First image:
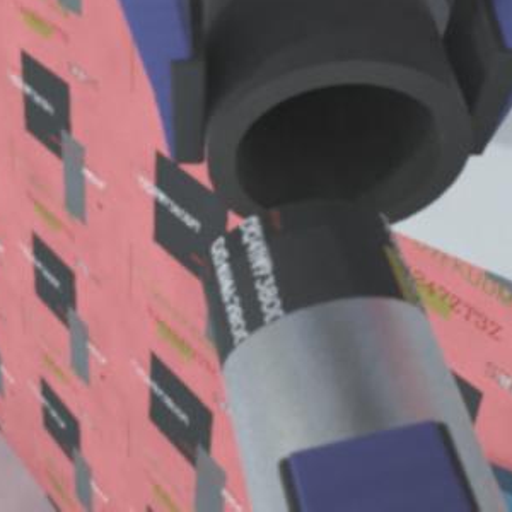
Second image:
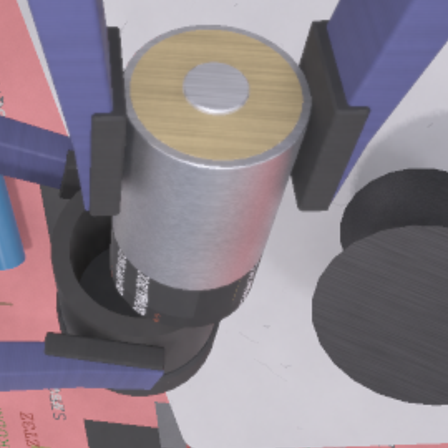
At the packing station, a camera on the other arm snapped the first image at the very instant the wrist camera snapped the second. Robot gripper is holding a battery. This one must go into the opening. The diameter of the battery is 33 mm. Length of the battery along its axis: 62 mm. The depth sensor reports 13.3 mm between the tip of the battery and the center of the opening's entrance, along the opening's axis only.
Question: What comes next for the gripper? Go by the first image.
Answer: Tilt the battery's rear end 8° left and 4° towards the camera, pivoting on its tip. Shift the battery 10 mm right and 8 mm towards the camera. Then slide it straight in.
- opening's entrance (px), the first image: (338, 158)
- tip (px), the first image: (296, 258)
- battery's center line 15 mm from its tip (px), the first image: (321, 338)
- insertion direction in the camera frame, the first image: [-0.02, -0.70, 0.71]
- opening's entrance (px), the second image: (140, 249)
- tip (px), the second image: (181, 263)
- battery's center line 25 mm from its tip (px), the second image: (193, 203)
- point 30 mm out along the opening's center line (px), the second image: (142, 198)
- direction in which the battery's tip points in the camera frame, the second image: [0.04, 0.58, 0.81]
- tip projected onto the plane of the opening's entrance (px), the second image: (178, 282)
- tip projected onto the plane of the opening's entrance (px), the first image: (287, 196)
